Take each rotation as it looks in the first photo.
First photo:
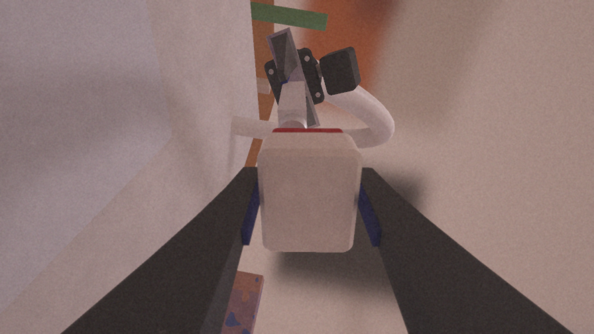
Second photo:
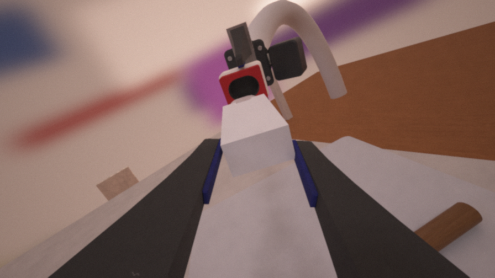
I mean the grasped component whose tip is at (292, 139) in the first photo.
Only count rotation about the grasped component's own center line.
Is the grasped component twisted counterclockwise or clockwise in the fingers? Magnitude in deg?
17.2 degrees clockwise
